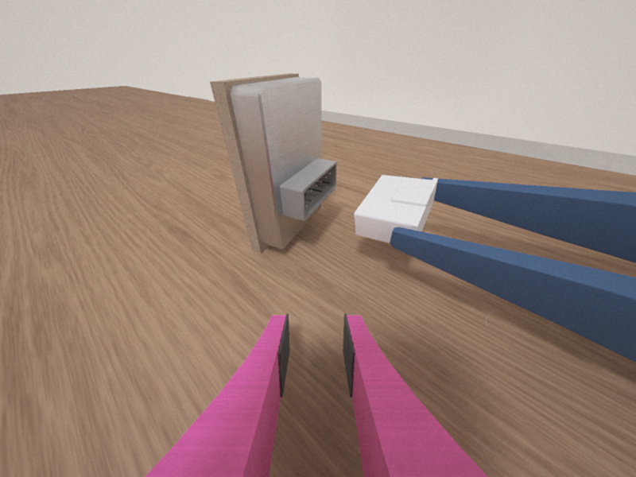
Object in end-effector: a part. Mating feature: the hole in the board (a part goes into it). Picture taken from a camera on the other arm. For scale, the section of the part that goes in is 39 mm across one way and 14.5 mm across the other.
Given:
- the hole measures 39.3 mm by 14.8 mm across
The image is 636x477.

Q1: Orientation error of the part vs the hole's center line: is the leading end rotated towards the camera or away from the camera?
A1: away
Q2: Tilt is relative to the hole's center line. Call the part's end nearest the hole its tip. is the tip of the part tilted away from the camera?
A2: yes
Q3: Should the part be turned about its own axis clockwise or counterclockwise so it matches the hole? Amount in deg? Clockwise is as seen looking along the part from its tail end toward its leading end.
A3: clockwise, 7°
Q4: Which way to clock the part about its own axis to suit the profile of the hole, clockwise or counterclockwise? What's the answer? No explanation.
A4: clockwise
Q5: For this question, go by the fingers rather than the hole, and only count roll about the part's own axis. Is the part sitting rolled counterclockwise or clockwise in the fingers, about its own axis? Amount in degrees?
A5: 0°
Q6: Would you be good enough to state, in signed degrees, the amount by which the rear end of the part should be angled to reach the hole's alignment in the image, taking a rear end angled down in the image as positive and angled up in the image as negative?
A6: +3°
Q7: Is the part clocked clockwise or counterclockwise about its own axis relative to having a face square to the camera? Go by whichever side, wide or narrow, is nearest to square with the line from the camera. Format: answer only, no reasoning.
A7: counterclockwise
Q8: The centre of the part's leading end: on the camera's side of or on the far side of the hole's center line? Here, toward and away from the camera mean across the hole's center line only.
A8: far side
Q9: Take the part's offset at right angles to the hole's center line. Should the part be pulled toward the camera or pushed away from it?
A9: pulled
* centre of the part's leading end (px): x=369, y=203
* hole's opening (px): x=321, y=189
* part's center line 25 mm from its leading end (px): x=418, y=211
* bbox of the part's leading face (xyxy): [353, 174, 382, 236]
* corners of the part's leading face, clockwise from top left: x=382, y=174, x=382, y=196, x=355, y=236, x=353, y=213
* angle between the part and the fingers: 7°
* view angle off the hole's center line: 68°
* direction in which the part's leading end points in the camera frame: [-0.84, -0.24, 0.49]
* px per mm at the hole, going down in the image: 1.9
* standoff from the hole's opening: 26 mm
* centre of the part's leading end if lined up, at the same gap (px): x=367, y=199
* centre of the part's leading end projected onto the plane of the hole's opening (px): x=326, y=194
